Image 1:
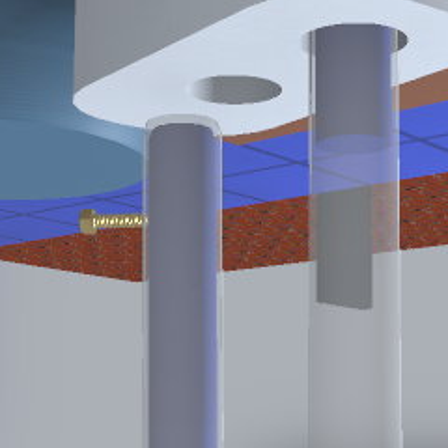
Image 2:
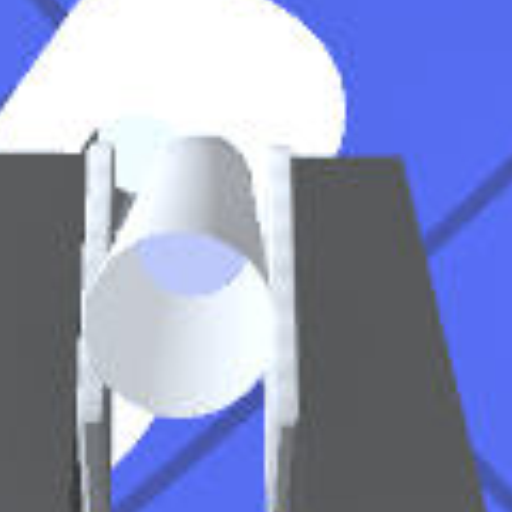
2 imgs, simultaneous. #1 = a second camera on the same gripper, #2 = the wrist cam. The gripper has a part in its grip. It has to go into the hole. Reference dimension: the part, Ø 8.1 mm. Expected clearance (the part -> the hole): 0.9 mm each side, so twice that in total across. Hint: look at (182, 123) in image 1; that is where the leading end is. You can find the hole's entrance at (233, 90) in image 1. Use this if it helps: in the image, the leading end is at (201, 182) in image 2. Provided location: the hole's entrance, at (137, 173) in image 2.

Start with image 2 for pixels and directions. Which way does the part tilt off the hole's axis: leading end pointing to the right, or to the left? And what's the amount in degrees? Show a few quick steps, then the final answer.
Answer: Leading end at (201, 182)
50 mm back along its center line: (192, 241)
If it were straight, that would be at (205, 243)
The difference has a component of 13.2 px to the left
At about 17.05 px/mm, that's 13.2 / 17.05 = 0.8 mm
Its back end leans asin(0.8 / 50) = 1° that way, so its leading end points to the right
Answer: 1 degree right
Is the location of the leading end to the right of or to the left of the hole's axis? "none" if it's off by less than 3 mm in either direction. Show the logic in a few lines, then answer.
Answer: Leading end at (201, 182), hole at (137, 173)
Gap along the axis ≈ 3.7 mm
Pushed straight in, it lands at (201, 178)
Its miss has a component of 64.4 px to the right
Scale that way ≈ 12.13 px/mm
Offset = 64.4 / 12.13 = 5.3 mm
Answer: Right
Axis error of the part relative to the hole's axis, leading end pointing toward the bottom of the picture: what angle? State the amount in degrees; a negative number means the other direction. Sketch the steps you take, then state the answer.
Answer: Leading end at (201, 182)
50 mm back along its center line: (192, 241)
If it were straight, that would be at (205, 243)
The difference has a component of 2.1 px toward the top of the picture
At about 16.64 px/mm, that's 2.1 / 16.64 = 0.1 mm
Its back end leans asin(0.1 / 50) = 0° that way
Answer: 0
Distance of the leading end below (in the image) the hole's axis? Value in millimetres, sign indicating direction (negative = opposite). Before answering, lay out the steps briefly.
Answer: Leading end at (201, 182), hole at (137, 173)
Gap along the axis ≈ 3.7 mm
Pushed straight in, it lands at (201, 178)
Its miss has a component of 4.9 px toward the bottom of the picture
Scale that way ≈ 11.91 px/mm
Offset = 4.9 / 11.91 = 0.4 mm
Answer: 0.4
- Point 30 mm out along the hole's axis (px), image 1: (231, 379)
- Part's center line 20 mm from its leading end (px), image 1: (182, 316)
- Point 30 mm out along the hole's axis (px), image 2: (126, 203)
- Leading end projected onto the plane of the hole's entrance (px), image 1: (182, 88)
